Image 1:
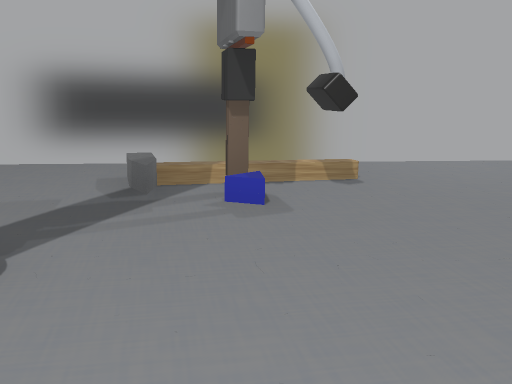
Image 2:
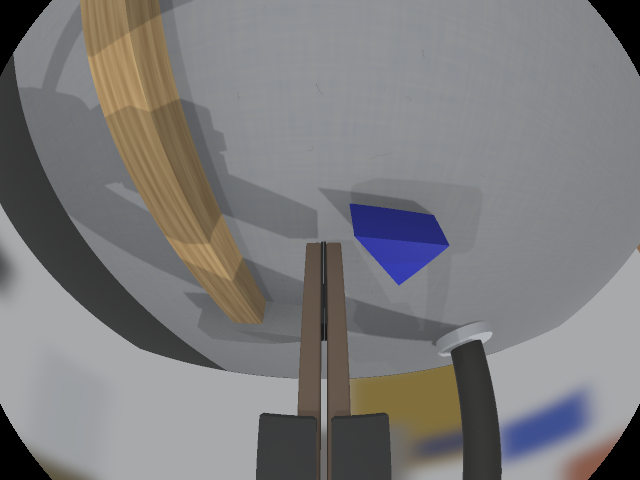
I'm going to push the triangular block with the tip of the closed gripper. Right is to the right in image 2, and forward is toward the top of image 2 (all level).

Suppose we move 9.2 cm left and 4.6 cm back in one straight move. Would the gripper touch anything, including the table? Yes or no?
Yes

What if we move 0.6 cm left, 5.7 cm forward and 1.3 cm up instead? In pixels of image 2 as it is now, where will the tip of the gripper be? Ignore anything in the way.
(307, 162)

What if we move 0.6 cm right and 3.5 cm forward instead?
(338, 198)

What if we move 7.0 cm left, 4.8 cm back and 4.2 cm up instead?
(212, 351)
